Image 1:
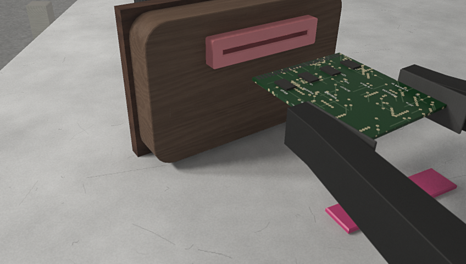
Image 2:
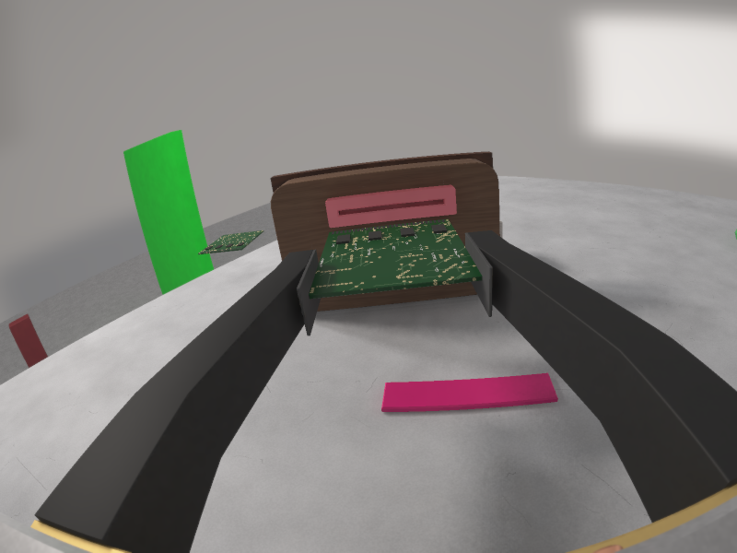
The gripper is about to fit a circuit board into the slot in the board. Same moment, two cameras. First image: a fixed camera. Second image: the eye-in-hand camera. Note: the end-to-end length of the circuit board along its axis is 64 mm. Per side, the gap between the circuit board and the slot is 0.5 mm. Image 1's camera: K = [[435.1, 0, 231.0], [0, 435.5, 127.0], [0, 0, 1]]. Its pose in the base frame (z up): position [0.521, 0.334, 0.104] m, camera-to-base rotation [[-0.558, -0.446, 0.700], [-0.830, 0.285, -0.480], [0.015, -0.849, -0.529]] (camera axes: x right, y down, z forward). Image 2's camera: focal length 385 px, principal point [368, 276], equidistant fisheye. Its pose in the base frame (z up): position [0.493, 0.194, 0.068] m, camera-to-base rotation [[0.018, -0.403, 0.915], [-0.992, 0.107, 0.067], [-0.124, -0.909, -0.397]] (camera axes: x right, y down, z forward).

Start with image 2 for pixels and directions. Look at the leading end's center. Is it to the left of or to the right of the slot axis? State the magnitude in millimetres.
2.4 mm left
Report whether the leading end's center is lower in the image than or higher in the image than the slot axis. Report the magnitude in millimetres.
2.9 mm lower
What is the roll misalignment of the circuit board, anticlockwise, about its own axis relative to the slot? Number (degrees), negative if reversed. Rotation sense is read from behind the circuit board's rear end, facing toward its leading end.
0
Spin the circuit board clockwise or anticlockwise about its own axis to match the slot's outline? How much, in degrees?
0 degrees
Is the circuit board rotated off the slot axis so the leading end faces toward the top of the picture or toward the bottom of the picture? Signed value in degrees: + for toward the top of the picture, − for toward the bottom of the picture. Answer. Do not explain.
2
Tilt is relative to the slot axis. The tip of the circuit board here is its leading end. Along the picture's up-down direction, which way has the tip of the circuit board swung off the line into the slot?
Upward
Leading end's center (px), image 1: [298, 65]
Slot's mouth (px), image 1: [268, 42]
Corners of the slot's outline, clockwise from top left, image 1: [223, 50], [308, 30], [307, 34], [223, 55]
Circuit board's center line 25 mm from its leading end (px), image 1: [334, 85]
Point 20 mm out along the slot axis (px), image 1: [292, 54]
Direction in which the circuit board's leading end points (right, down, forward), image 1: [-0.56, -0.47, 0.69]
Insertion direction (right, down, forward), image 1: [-0.56, -0.45, 0.70]
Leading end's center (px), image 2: [388, 226]
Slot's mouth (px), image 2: [391, 207]
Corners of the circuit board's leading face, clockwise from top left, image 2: [331, 231], [446, 219], [446, 222], [331, 235]
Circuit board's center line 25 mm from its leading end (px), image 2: [391, 245]
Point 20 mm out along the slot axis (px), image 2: [393, 216]
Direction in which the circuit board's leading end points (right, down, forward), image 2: [0.01, -0.43, 0.90]
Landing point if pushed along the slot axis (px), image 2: [387, 212]
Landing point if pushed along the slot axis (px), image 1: [264, 47]
